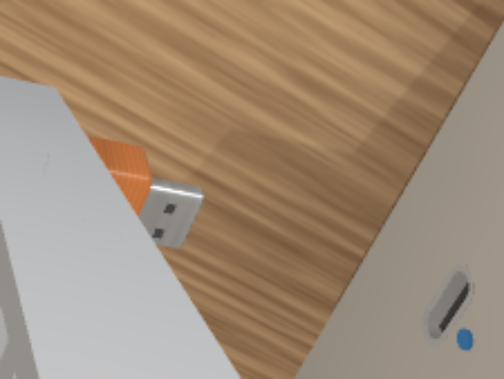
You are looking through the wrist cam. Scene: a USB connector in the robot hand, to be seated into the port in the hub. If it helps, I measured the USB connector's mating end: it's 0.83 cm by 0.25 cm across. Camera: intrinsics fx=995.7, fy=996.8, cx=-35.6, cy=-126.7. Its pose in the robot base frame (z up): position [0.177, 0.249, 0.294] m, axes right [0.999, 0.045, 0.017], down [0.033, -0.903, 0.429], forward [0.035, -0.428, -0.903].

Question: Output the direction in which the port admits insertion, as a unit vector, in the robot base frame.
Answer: [0.98, -0.21, 0.00]
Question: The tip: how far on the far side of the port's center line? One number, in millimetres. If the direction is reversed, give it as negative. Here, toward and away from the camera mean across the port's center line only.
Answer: 9
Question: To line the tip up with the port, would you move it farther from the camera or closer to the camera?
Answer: closer
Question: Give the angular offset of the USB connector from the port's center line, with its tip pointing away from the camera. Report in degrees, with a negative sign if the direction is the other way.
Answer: 0.0
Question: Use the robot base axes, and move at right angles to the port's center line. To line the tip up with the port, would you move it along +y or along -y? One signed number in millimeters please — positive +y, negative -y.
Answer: 3
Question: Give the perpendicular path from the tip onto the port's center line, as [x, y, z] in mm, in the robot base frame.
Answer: [0.6, 2.8, 9.0]
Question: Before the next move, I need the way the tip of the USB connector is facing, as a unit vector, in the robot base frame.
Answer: [0.98, -0.21, 0.00]
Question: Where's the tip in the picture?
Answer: (190, 218)
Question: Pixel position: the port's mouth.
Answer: (447, 305)
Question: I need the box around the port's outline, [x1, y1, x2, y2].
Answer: [427, 271, 469, 339]
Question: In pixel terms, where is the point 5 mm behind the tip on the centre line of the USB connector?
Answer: (147, 209)
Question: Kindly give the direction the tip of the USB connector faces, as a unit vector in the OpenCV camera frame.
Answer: [0.97, 0.22, 0.12]
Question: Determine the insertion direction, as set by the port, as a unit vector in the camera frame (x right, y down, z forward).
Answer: [0.97, 0.22, 0.12]
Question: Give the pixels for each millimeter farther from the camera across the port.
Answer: 6.3
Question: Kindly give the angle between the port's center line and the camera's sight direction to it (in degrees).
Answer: 54.6
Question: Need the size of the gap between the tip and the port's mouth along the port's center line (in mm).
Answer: 25
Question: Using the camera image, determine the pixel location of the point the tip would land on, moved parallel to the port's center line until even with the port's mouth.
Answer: (400, 258)
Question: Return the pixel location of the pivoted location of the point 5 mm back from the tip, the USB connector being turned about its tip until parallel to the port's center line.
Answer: (147, 209)
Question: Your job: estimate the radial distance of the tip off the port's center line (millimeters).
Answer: 9
